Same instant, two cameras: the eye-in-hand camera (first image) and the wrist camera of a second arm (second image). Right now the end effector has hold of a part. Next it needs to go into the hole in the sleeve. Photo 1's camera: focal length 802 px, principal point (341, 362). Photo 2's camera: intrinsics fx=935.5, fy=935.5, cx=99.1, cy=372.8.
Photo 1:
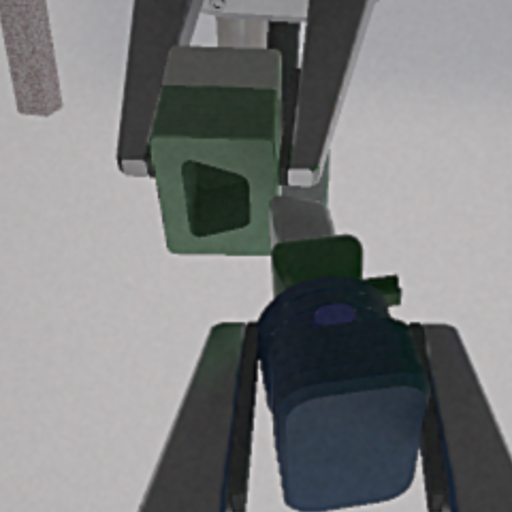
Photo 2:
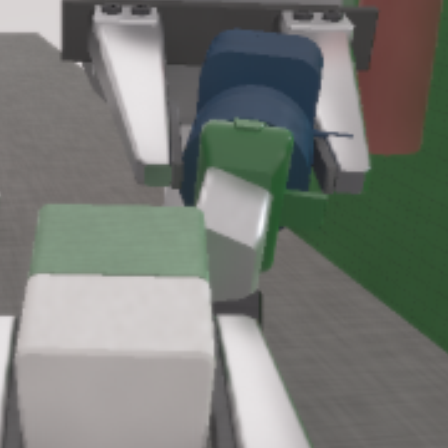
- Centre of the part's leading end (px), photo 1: (297, 223)
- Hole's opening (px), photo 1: (217, 201)
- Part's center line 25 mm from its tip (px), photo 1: (319, 314)
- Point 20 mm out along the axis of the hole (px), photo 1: (208, 269)
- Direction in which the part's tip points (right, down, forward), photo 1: [-0.19, -0.77, 0.61]
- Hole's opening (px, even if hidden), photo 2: (120, 289)
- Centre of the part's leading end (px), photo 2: (223, 269)
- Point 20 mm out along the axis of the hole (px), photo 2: (123, 219)
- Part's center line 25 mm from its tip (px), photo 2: (240, 191)
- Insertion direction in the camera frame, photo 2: [-0.04, 0.67, -0.74]
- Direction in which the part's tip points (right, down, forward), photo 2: [-0.22, 0.66, -0.72]
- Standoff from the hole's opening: 8 mm
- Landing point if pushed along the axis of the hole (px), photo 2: (226, 300)
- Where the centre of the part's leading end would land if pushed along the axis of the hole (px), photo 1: (298, 197)

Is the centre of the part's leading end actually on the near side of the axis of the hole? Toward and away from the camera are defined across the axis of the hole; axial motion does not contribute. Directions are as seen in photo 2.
No

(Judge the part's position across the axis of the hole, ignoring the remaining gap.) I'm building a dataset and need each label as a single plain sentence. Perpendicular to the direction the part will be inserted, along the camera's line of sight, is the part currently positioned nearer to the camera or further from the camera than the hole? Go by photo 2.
It is positioned further from the camera.

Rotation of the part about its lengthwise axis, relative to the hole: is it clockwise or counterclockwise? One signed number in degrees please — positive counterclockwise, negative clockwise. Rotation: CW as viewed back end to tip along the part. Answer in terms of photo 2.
+1

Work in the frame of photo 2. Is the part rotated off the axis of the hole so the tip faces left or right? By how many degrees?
10° left

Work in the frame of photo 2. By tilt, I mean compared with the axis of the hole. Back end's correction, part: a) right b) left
b
